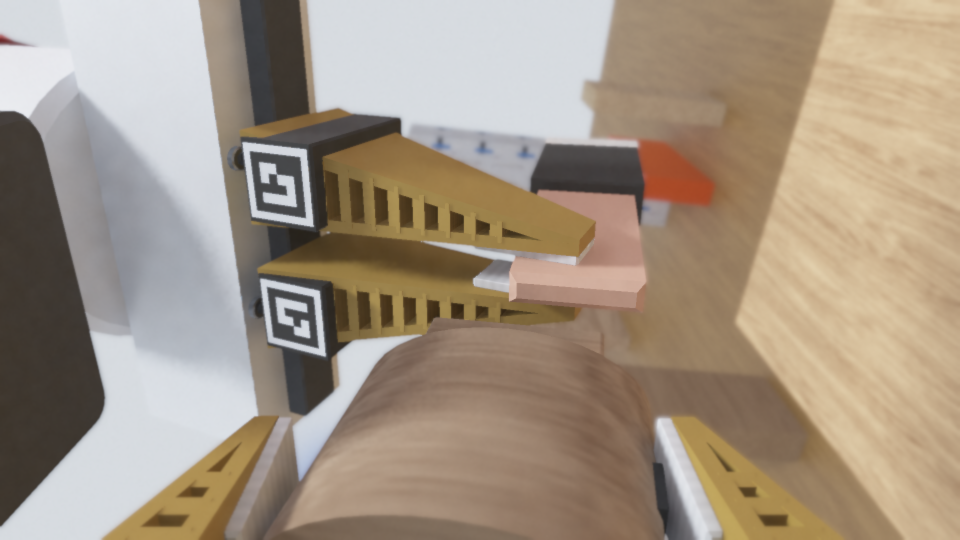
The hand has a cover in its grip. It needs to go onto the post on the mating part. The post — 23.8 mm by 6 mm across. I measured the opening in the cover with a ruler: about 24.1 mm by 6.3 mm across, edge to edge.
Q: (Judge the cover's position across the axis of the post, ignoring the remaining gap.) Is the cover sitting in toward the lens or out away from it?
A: out

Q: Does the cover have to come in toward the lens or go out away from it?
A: in

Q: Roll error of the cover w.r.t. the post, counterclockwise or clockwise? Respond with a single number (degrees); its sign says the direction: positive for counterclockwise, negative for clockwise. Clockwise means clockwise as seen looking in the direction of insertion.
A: 0

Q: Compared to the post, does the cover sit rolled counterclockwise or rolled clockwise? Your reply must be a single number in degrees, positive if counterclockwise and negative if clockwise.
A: 0

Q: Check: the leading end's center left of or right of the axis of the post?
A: left

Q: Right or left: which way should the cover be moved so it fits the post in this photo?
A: right

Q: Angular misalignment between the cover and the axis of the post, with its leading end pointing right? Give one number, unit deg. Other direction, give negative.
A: 0

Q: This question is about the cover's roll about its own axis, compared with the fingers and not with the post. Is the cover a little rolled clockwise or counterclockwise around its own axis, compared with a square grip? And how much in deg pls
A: 0°
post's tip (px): (575, 295)
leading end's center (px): (516, 356)
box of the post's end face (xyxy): [516, 282, 637, 308]
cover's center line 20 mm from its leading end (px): (499, 420)
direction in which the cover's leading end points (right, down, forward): [0.17, -0.36, 0.92]
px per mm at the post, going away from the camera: 5.2
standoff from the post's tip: 0.1 mm
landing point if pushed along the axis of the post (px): (516, 355)
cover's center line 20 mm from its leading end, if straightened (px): (499, 420)
